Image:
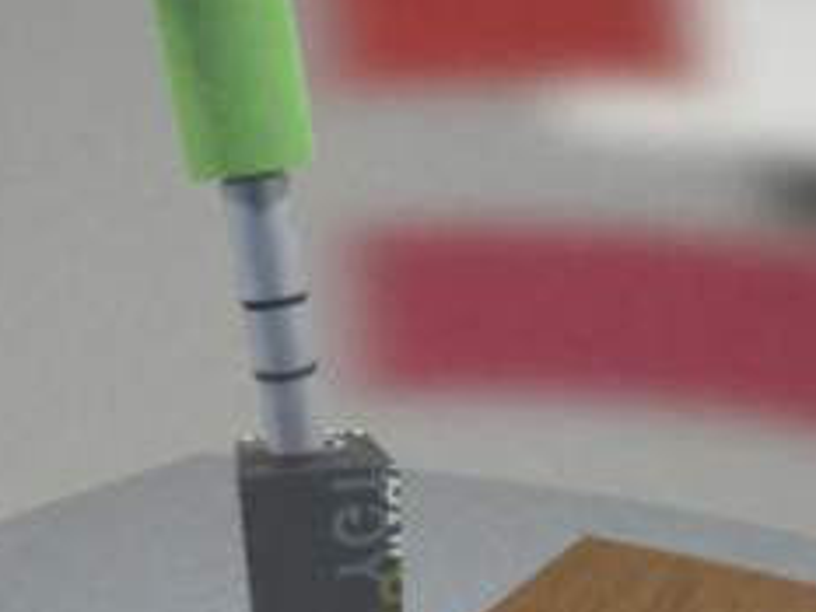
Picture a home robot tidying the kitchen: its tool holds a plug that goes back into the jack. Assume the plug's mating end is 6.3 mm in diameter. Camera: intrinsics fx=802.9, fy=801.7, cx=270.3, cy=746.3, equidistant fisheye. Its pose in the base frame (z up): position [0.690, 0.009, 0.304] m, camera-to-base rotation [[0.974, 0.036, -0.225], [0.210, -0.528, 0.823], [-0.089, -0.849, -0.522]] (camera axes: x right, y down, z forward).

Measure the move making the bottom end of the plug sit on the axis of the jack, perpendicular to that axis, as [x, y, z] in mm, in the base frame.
[-0.4, 8.1, 0.0]

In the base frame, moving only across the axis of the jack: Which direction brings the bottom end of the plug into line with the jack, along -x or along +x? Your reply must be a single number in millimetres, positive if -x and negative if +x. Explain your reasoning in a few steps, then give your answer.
Move right ≈ 1.1 mm, along [0.98, 0.19, 0.00]
Move to the far side ≈ 8.0 mm, along [-0.19, 0.98, 0.00]
x: 1.1 × 0.98 + 8.0 × -0.19 = -0.4 mm
Final answer: 0.4

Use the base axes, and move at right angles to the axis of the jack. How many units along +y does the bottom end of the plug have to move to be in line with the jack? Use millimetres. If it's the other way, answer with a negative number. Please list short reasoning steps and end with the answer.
Move right ≈ 1.1 mm, along [0.98, 0.19, 0.00]
Move to the far side ≈ 8.0 mm, along [-0.19, 0.98, 0.00]
y: 1.1 × 0.19 + 8.0 × 0.98 = 8.0 mm
Final answer: 8.0

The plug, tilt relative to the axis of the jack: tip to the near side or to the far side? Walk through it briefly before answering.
If it were straight, the plug would be seen about 79° from end-on
It's seen about 66° from end-on
Its rear end leans 79 - 66 = 13° to the near side, so its tip points to the far side
Final answer: far side

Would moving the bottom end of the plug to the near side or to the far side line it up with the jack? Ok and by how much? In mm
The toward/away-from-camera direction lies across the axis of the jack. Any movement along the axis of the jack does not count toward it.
Can't tell exactly from this view: probably between 3.0 mm to the far side and 13.0 mm to the far side. I'd look again from closer, or from another side.

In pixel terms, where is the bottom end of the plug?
(297, 450)

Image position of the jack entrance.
(307, 445)

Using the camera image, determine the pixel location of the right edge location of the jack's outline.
(336, 443)

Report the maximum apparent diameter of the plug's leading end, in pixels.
42 px

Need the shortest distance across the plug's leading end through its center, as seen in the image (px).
17 px

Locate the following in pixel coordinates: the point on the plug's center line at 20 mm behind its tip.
(268, 268)

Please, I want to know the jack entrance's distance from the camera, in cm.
9.4 cm

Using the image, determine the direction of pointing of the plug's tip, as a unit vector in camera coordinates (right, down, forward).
[0.15, 0.70, 0.70]

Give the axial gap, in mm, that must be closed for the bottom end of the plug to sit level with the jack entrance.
1.0 mm

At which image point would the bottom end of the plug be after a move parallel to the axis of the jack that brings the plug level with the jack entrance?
(298, 459)
